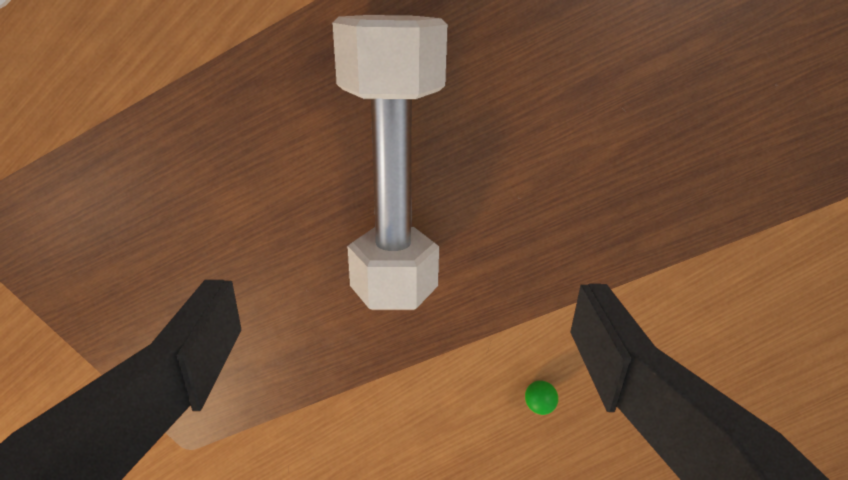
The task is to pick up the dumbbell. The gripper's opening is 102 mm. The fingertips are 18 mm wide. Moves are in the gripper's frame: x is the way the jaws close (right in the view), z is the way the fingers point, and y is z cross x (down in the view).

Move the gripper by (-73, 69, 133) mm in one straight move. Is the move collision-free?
Yes.

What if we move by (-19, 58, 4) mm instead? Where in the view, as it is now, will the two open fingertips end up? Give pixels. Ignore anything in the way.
(213, 429) and (493, 429)

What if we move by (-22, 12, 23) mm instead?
(201, 295) and (488, 298)
